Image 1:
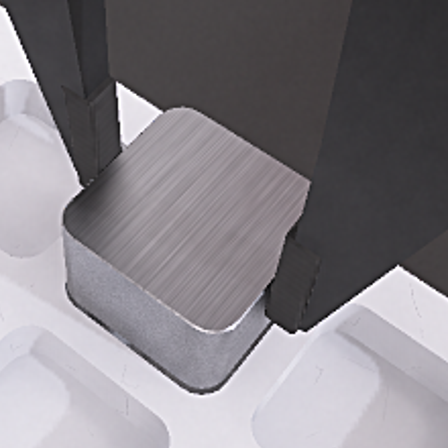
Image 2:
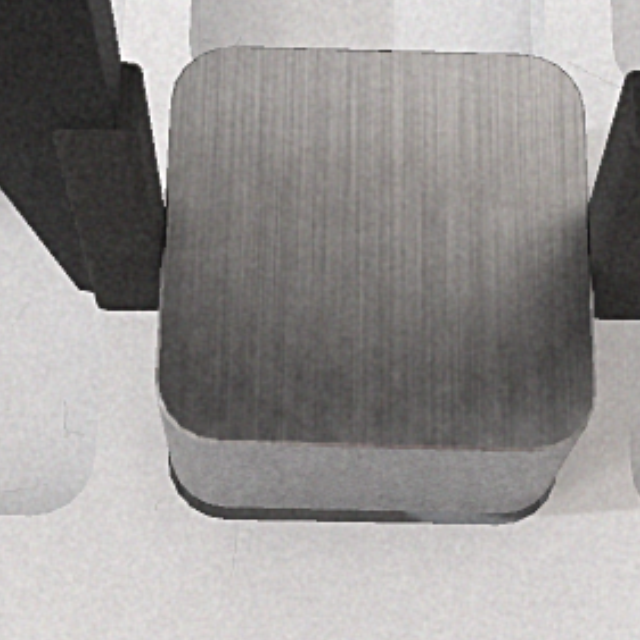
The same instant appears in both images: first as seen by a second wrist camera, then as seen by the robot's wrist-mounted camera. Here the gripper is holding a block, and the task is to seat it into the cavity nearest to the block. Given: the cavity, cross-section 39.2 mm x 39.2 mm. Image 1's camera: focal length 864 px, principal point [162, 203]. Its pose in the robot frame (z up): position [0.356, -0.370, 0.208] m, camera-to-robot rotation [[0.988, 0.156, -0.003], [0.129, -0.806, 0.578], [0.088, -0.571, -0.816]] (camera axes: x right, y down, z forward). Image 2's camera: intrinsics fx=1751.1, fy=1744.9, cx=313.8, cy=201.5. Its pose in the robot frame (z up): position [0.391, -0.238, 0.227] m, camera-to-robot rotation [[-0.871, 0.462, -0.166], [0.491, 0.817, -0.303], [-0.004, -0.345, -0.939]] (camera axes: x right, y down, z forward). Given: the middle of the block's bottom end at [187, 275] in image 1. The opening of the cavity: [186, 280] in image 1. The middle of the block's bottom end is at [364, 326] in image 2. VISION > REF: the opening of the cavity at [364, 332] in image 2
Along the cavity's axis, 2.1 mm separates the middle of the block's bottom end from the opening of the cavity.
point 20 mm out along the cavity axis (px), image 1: [198, 227]
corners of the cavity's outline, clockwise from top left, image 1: [52, 289], [170, 173], [315, 272], [206, 407]
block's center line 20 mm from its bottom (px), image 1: [194, 223]
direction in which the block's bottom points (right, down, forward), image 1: [-0.04, 0.56, 0.83]
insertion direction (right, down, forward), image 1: [-0.09, 0.57, 0.82]
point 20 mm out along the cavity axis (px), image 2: [368, 273]
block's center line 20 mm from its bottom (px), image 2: [374, 257]
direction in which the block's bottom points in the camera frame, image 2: [-0.02, 0.38, 0.92]
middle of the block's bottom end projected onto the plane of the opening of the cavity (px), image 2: [364, 331]
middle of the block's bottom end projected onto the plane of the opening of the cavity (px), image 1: [186, 281]

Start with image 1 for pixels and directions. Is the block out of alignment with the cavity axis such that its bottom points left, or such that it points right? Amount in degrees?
right, 2 degrees

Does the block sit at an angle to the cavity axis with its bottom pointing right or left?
right

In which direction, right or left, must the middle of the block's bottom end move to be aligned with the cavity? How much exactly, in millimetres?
0 mm

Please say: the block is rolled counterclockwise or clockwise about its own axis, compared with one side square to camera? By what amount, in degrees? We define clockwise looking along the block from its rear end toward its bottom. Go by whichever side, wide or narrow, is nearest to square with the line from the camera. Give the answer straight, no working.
clockwise, 30 degrees

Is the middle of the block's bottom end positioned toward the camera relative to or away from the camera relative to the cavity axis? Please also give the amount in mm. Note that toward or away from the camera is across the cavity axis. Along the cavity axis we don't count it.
0 mm

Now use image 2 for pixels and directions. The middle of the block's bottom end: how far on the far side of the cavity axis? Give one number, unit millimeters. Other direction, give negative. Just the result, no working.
0

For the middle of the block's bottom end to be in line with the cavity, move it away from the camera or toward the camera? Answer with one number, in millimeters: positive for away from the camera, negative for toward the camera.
0
